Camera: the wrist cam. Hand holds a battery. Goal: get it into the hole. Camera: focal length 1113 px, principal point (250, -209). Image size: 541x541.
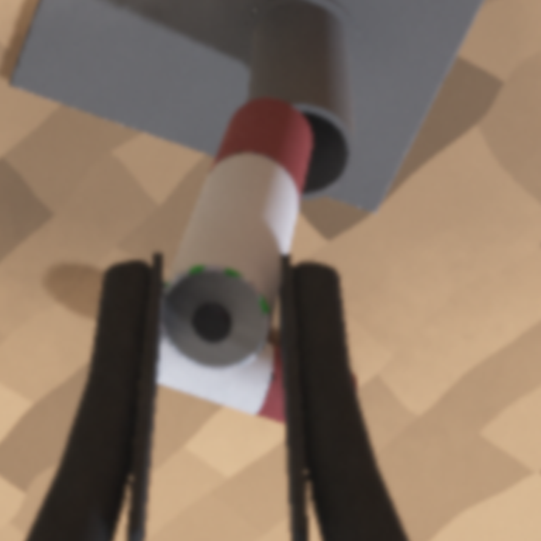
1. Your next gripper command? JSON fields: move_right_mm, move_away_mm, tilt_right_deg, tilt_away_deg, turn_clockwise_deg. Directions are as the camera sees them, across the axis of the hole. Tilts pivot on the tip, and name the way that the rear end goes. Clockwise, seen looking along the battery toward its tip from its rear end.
{"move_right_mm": 5.2, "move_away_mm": 5.9, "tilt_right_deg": 6, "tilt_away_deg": 10, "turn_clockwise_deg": 0}
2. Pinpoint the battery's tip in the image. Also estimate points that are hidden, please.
(269, 137)
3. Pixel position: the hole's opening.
(299, 153)
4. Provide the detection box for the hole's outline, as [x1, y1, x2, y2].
[250, 110, 348, 194]
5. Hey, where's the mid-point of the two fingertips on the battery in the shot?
(221, 279)
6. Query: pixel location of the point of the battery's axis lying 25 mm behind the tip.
(245, 214)
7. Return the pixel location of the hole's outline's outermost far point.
(297, 194)
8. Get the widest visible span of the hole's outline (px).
99 px
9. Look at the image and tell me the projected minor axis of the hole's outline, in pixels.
83 px
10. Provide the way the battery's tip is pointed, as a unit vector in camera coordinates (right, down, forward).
[0.16, -0.15, 0.98]
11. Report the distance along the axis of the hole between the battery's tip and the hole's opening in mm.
4.1 mm
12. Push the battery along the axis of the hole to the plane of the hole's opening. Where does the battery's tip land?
(270, 122)
